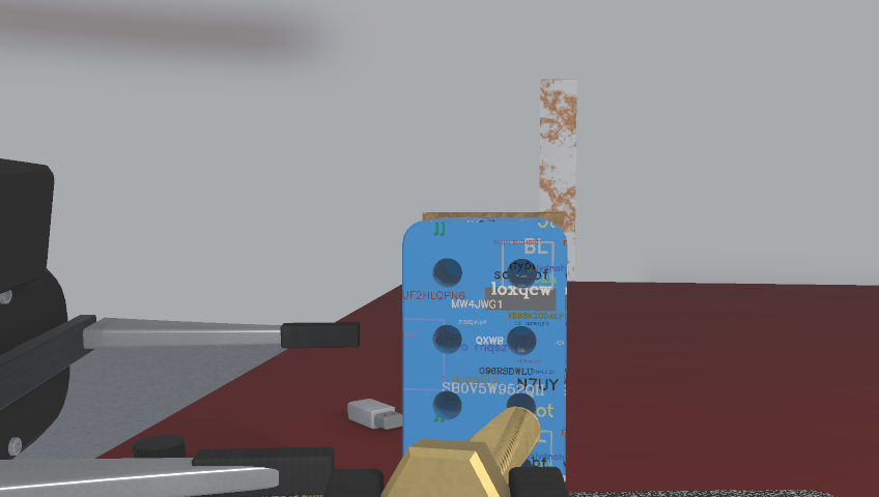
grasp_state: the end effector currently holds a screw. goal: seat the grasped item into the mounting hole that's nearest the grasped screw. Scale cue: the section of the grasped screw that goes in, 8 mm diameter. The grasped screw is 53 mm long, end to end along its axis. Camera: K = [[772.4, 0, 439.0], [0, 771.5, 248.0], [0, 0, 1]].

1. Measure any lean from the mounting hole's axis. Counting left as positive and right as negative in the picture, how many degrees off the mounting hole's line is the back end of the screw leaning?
8.2°
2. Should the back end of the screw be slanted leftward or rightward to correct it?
It should be slanted rightward.
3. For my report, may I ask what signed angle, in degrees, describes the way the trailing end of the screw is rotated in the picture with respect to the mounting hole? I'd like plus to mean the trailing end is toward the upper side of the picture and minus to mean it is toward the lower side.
+7.0°
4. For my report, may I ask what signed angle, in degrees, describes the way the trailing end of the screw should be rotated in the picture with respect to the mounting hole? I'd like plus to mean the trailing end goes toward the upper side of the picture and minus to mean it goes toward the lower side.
-7.0°
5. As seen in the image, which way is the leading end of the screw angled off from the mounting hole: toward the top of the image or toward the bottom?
bottom
